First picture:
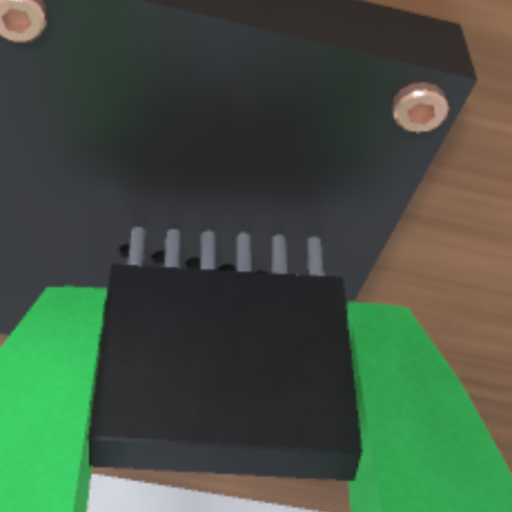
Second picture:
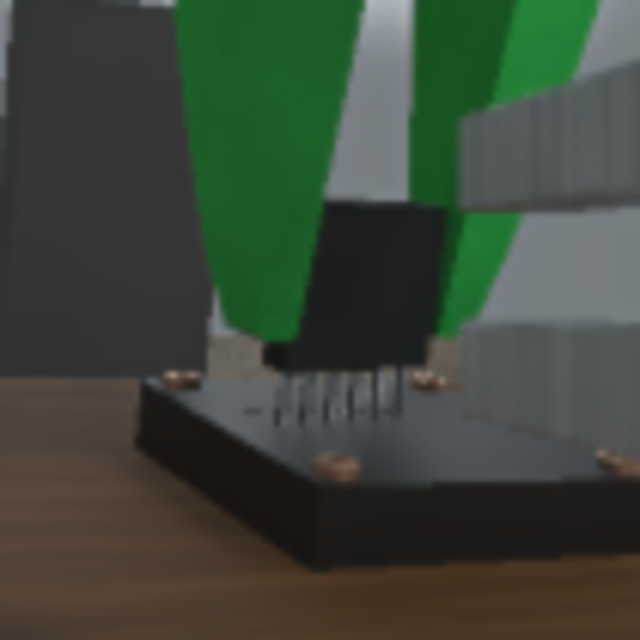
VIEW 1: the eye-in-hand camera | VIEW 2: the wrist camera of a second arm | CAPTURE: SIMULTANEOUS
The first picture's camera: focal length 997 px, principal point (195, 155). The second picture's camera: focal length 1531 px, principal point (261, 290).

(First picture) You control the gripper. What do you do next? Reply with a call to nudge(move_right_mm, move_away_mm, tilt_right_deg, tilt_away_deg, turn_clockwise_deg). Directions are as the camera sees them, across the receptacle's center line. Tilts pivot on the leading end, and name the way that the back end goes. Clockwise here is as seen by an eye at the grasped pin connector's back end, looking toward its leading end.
nudge(-2.1, 7.0, 0, 1, 12)
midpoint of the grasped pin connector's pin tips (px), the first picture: (226, 236)
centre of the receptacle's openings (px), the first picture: (211, 268)
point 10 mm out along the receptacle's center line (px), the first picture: (210, 320)
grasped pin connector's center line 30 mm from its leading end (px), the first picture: (224, 409)
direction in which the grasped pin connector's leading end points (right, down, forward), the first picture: [0.03, -0.64, 0.77]
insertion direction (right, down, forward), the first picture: [0.03, -0.65, 0.76]
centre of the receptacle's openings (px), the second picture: (319, 412)
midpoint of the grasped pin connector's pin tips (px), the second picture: (339, 421)
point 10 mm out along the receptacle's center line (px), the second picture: (326, 355)
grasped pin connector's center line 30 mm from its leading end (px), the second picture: (362, 244)
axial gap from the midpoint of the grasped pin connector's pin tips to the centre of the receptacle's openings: 0.2 mm
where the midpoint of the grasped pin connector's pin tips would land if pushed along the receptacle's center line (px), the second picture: (338, 422)
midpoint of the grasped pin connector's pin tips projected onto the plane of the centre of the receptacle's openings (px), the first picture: (226, 235)
